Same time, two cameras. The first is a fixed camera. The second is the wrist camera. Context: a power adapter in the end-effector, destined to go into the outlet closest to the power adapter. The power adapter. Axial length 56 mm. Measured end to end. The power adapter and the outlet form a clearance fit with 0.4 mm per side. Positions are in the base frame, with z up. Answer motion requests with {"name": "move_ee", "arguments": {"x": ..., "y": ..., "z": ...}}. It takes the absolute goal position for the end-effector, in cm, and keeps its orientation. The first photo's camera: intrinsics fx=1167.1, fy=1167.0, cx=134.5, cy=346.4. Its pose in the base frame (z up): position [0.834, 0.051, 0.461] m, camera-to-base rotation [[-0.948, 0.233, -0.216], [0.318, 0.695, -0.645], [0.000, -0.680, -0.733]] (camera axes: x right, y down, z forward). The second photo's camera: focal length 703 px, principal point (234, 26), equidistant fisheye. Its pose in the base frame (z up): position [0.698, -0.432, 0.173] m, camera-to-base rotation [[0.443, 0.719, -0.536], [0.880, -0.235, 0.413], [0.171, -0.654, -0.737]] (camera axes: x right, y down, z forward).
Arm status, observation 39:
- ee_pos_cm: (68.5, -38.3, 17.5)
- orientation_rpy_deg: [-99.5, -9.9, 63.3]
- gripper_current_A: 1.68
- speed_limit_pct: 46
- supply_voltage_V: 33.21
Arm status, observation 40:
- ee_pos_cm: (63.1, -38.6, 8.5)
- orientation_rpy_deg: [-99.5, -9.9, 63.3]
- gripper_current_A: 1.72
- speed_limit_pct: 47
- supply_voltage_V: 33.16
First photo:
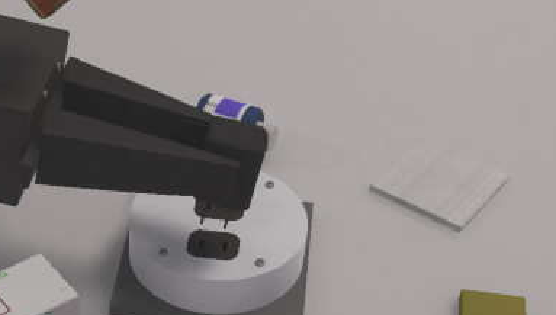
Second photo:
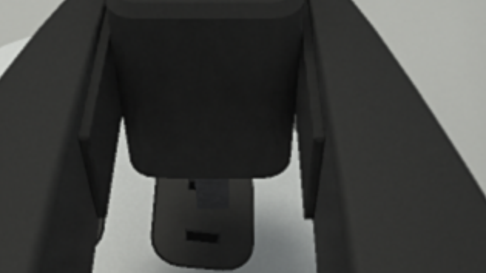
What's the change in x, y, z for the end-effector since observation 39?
(-5.4, -0.3, -9.0)

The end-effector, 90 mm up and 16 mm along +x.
{"name": "move_ee", "arguments": {"x": 64.7, "y": -38.6, "z": 17.5}}

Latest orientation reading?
[-99.5, -9.9, 63.3]
